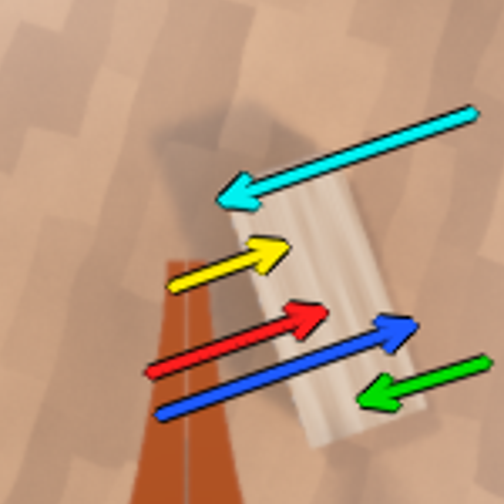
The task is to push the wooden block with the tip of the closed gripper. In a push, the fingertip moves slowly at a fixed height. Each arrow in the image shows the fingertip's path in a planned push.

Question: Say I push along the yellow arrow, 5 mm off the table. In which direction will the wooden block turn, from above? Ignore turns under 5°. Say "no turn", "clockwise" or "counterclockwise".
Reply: clockwise
